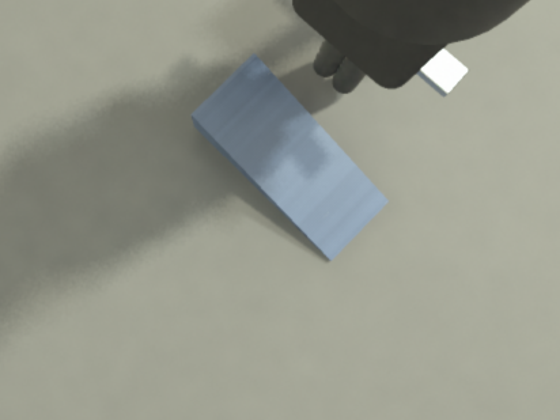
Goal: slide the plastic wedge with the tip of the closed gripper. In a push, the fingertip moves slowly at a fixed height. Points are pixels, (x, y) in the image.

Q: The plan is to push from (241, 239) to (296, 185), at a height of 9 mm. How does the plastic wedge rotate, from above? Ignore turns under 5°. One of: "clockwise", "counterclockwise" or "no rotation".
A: counterclockwise
